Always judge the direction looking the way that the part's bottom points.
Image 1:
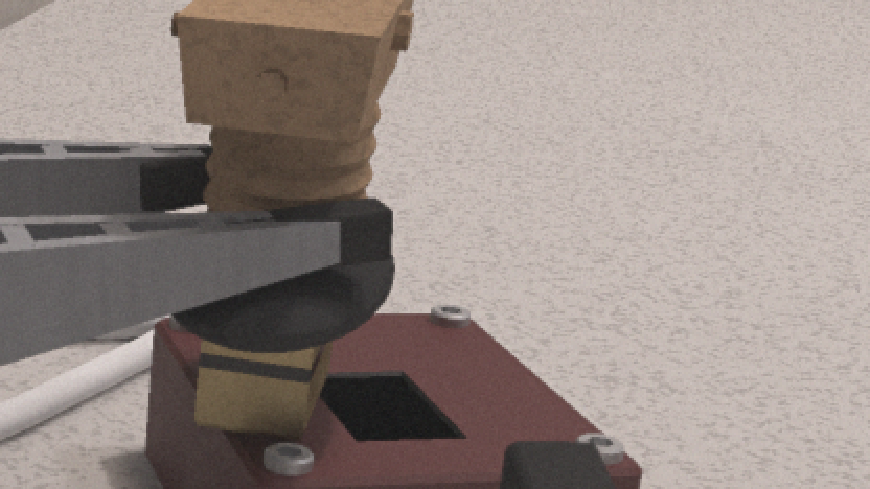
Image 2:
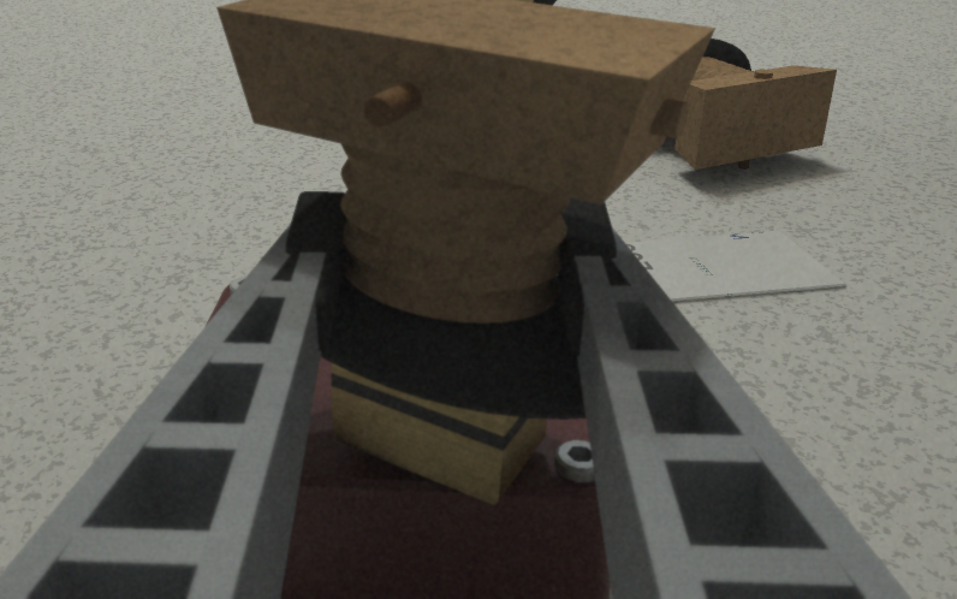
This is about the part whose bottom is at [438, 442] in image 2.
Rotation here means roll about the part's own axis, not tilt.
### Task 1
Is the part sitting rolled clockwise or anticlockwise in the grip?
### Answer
Clockwise
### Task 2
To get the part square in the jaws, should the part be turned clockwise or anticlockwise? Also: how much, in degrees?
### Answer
Anticlockwise, 27°
